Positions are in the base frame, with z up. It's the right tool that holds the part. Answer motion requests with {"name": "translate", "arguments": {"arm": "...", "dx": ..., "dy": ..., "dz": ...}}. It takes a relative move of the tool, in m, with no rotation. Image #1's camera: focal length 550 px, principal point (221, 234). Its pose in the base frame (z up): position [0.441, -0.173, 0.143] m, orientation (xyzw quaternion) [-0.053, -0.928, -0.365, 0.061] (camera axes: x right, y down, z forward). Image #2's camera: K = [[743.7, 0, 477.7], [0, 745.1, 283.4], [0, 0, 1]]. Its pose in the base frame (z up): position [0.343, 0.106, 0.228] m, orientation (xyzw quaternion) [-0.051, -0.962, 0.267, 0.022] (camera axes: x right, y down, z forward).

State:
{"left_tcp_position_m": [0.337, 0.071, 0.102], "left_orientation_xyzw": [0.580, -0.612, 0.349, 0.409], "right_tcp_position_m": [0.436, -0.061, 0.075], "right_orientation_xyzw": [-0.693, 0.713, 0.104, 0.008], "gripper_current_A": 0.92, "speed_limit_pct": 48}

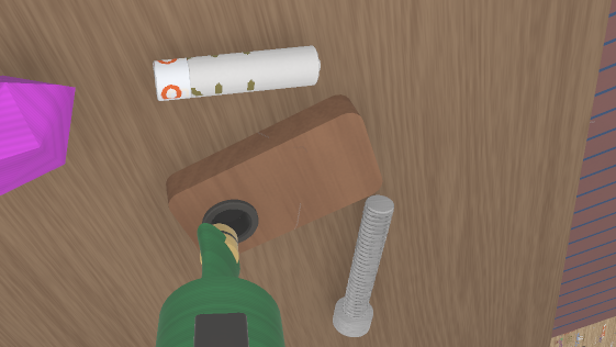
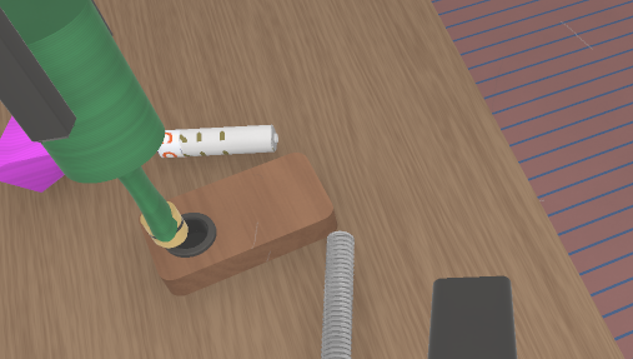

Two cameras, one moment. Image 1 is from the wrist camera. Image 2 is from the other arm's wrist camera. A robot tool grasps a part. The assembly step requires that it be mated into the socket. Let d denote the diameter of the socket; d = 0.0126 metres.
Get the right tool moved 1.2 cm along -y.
{"name": "translate", "arguments": {"arm": "right", "dx": 0.000, "dy": -0.012, "dz": 0.000}}
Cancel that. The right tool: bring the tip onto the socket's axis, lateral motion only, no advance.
{"name": "translate", "arguments": {"arm": "right", "dx": -0.004, "dy": -0.003, "dz": 0.000}}
